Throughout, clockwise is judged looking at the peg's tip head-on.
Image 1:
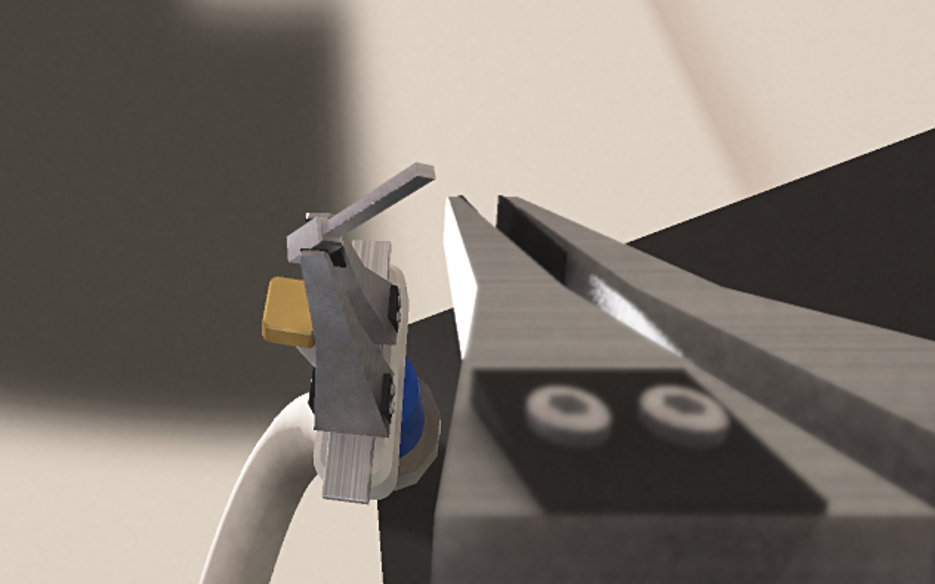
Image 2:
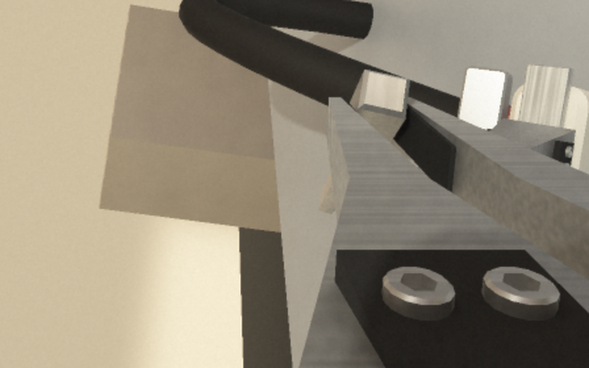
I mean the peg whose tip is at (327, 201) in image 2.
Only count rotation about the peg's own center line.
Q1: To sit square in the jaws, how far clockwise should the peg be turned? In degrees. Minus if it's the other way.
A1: +15
